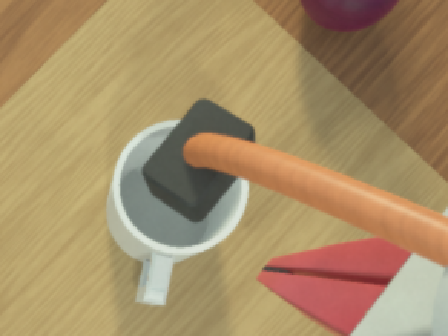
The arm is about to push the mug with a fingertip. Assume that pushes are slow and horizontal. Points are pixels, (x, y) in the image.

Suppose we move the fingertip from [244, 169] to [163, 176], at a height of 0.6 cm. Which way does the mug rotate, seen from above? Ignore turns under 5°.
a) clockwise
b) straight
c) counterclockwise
c
